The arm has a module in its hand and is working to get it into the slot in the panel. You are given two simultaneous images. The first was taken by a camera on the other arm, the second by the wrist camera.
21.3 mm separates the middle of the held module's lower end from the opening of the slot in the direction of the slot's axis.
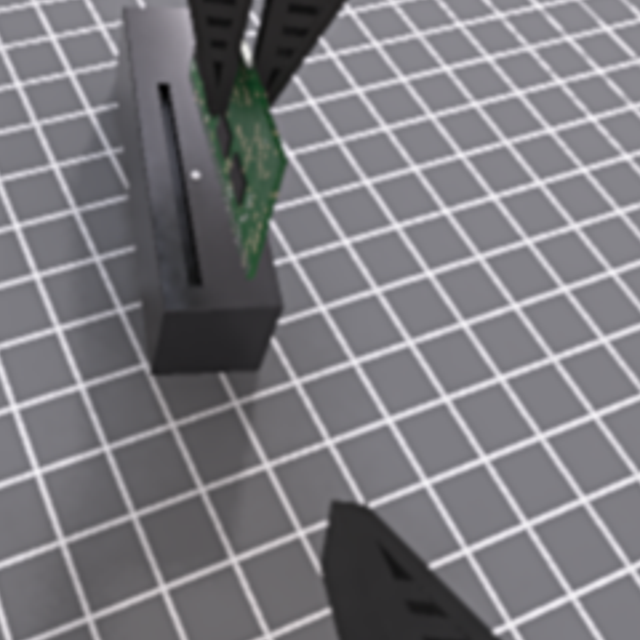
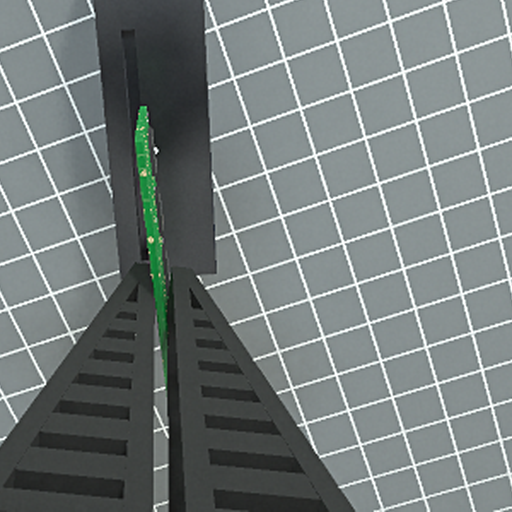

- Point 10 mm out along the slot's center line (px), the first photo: (182, 151)
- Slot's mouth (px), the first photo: (178, 176)
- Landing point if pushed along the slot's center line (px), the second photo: (159, 200)
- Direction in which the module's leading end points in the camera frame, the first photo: [-0.10, 0.69, 0.72]
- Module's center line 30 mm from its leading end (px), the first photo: (239, 70)
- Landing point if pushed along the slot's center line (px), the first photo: (205, 222)
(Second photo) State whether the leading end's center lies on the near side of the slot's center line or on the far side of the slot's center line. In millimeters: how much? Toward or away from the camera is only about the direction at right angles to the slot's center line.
Far side, 14.6 mm
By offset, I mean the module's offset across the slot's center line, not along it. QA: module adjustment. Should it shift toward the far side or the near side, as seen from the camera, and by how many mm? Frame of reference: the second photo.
Near side, 14.6 mm
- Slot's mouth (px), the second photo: (137, 151)
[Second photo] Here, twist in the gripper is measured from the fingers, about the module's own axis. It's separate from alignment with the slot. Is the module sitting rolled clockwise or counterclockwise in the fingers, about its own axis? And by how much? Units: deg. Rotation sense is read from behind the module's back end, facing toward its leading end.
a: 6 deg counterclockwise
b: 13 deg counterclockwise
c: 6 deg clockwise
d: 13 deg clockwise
b
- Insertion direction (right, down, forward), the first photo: [-0.09, 0.62, 0.78]
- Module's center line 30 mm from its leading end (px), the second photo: (160, 296)
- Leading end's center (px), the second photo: (159, 235)
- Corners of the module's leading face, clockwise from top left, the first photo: (189, 80), (195, 80), (252, 275), (245, 275)
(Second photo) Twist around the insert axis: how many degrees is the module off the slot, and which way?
3°, counterclockwise
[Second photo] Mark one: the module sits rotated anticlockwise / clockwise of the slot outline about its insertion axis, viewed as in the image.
anticlockwise
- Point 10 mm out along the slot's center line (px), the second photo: (136, 164)
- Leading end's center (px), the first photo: (218, 168)
